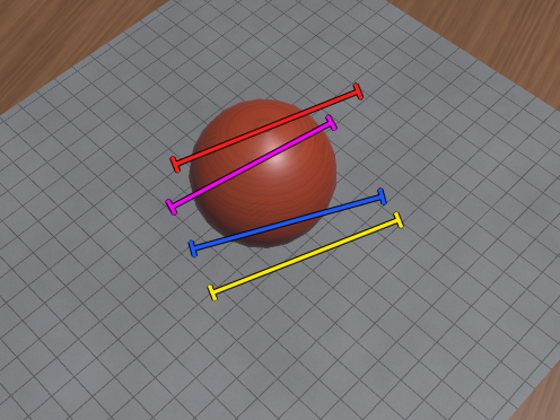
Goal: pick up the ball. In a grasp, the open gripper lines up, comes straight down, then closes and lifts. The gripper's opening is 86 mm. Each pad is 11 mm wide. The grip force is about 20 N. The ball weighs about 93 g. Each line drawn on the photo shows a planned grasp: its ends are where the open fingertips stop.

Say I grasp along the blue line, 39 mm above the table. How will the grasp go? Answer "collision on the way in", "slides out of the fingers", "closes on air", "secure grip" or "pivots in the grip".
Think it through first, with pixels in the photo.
Open fingertips: (192, 248) and (382, 196)
Way in: clear.
The fingers overlap it by 16 mm from their tips.
They meet a corner or a slope.
That's too steep for friction to hold.
Answer: slides out of the fingers
